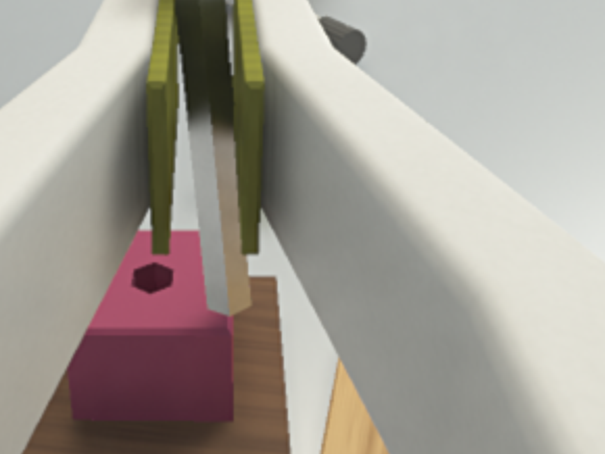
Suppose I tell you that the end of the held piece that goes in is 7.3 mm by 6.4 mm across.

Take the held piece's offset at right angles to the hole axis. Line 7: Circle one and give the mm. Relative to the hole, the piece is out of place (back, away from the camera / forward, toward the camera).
Forward, toward the camera, 10 mm
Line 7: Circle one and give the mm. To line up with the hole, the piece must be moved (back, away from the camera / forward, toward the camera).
Back, away from the camera, 10 mm
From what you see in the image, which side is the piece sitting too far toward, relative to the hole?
The right
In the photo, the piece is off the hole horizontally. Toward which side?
The right side
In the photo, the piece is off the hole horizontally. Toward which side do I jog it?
The left side
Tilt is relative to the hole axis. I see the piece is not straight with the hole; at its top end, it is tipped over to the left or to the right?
It is tipped to the left.
